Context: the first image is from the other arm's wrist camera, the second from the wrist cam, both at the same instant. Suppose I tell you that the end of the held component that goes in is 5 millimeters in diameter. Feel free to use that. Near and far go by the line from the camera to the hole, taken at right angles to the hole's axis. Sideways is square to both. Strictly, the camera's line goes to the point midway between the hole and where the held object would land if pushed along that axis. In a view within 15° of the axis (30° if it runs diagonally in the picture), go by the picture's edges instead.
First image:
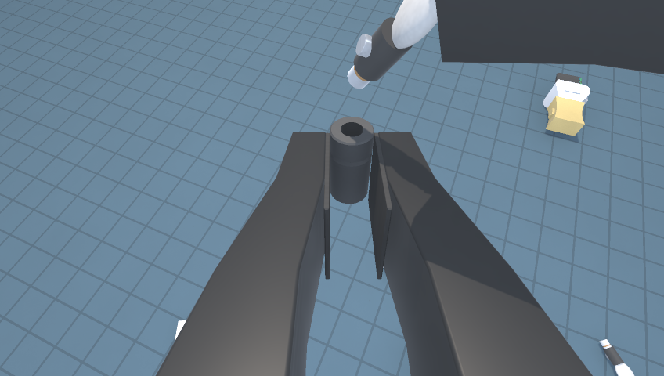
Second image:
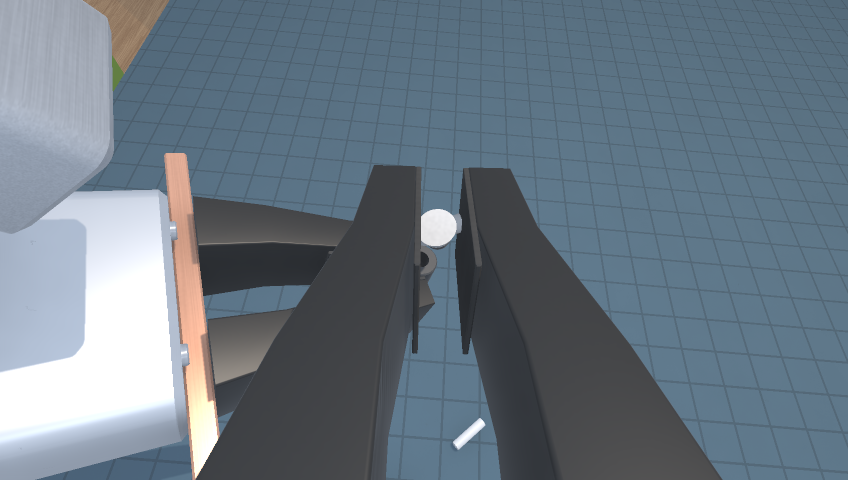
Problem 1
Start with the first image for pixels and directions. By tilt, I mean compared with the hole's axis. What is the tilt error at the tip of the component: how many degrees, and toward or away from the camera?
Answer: 24° away from the camera

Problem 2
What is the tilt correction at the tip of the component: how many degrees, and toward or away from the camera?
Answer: 24° toward the camera

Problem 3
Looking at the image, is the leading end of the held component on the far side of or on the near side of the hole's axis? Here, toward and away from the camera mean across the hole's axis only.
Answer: far side

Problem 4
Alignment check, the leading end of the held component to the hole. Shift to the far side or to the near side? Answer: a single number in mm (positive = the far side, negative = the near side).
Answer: -2.1
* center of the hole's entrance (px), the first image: (352, 129)
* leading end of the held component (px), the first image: (356, 79)
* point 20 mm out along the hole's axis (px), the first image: (356, 53)
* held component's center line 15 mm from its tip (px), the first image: (394, 37)
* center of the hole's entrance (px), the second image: (420, 259)
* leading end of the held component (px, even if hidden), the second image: (437, 237)
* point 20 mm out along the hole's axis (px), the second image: (437, 222)
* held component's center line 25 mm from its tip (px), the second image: (437, 234)
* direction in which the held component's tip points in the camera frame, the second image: [0.03, 0.03, 1.00]
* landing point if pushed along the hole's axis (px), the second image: (426, 259)
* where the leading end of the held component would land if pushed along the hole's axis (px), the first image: (354, 124)
